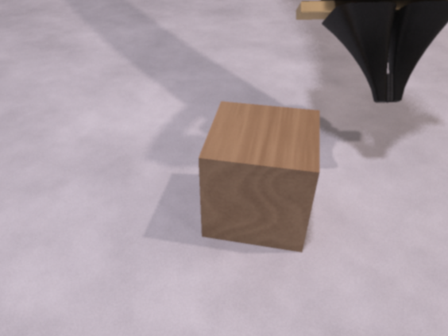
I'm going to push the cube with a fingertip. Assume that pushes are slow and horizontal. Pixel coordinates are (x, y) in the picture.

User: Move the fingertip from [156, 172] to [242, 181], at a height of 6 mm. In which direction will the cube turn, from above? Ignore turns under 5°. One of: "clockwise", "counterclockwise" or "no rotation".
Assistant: clockwise
